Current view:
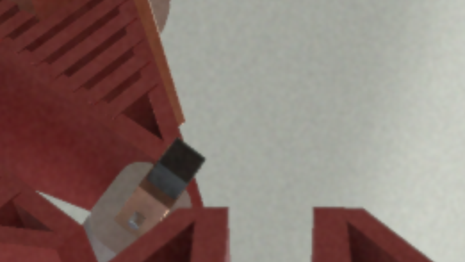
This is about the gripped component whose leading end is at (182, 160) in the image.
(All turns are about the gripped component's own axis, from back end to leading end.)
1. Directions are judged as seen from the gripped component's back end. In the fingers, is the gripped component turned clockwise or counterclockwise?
clockwise
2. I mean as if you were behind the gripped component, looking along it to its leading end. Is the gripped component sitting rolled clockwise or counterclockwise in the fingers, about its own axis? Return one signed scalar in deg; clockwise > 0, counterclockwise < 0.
12
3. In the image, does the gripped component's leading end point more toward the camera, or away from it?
toward
